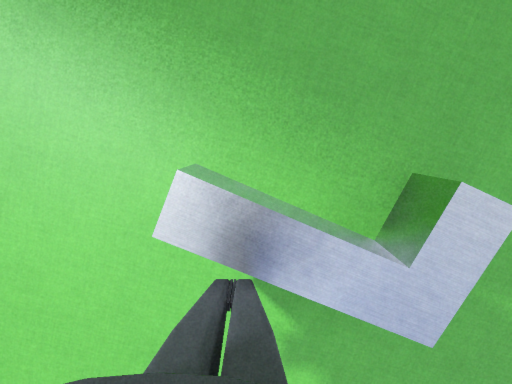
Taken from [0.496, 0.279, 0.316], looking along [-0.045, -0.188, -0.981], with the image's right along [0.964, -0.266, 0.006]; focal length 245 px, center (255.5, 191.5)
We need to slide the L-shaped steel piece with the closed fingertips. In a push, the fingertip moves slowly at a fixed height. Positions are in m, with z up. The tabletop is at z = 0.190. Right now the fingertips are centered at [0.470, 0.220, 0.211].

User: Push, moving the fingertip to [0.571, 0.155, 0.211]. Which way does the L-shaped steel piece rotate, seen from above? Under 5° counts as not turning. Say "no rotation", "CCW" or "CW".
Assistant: no rotation

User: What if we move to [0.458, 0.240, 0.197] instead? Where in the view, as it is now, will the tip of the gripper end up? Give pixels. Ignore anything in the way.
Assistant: [202, 239]
